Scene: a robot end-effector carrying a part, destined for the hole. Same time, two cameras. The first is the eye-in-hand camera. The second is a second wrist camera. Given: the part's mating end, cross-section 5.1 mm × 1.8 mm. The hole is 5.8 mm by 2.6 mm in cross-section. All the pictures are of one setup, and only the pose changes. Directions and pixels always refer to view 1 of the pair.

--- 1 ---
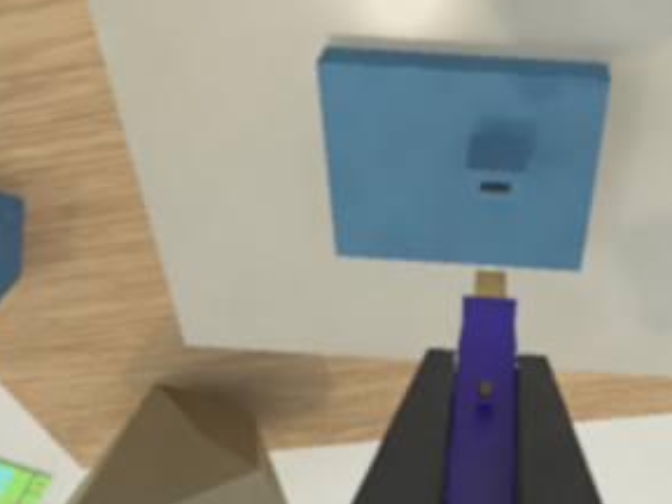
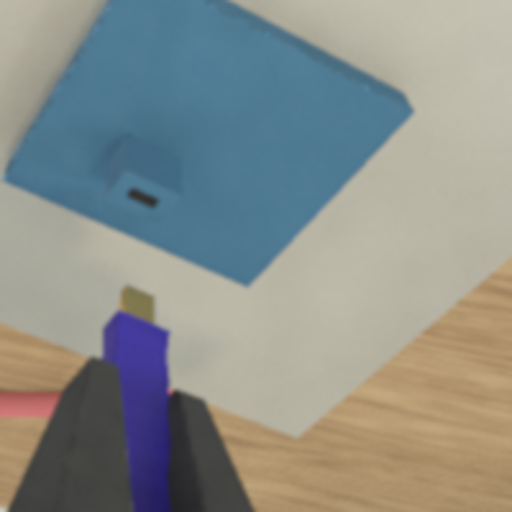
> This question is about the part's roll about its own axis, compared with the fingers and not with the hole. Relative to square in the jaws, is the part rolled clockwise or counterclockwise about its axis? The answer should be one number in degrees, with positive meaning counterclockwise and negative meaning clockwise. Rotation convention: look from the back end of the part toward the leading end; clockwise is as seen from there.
0
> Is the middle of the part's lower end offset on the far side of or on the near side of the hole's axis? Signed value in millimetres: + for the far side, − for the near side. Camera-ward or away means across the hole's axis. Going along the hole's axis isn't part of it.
0.0
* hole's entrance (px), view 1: (495, 187)
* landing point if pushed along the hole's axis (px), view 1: (495, 187)

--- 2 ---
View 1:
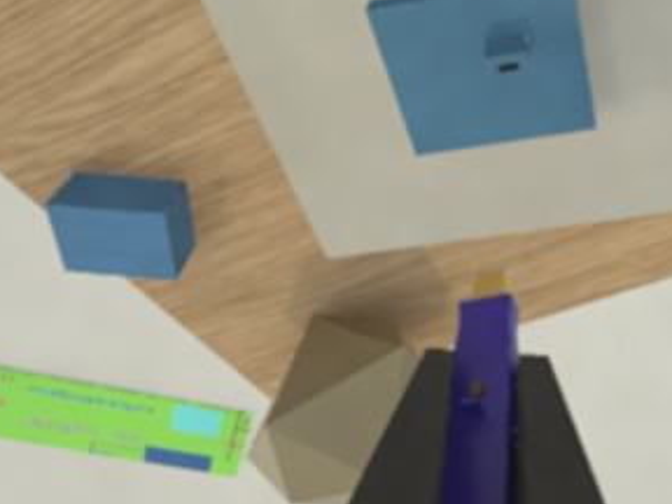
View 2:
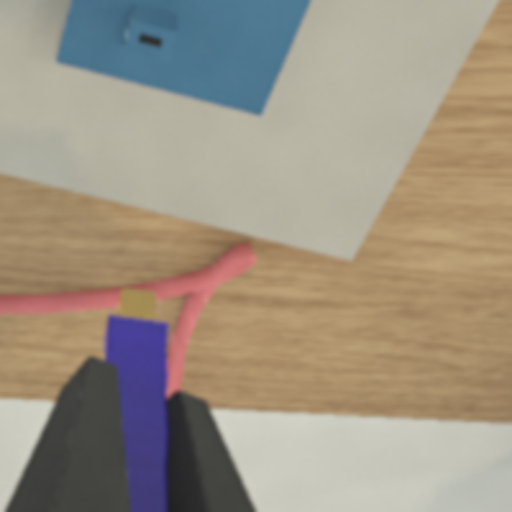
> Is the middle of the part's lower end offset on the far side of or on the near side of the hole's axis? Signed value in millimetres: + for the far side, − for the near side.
-4.8
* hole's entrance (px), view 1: (508, 67)
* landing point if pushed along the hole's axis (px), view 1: (494, 52)

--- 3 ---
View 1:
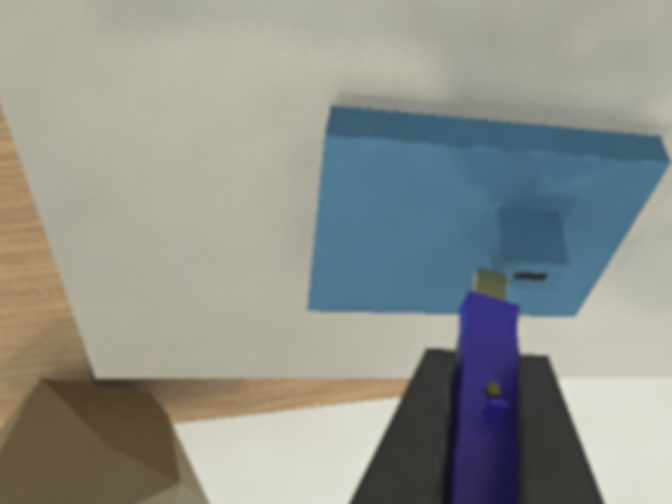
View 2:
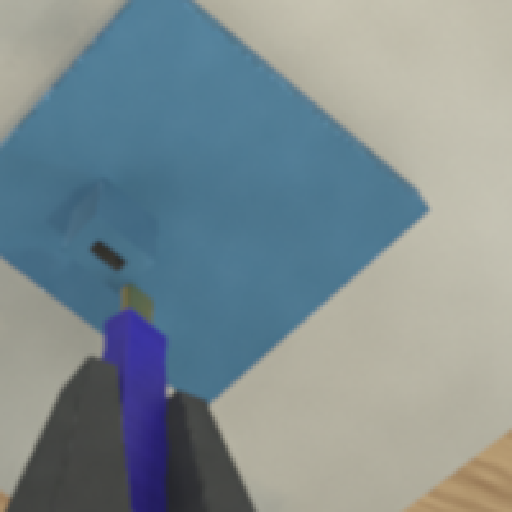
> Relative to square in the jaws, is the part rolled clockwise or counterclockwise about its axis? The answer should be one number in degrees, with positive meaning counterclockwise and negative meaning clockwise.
-19
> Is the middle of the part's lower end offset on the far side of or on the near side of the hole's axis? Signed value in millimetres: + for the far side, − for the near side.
-3.4
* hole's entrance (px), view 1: (530, 276)
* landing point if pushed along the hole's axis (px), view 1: (490, 270)
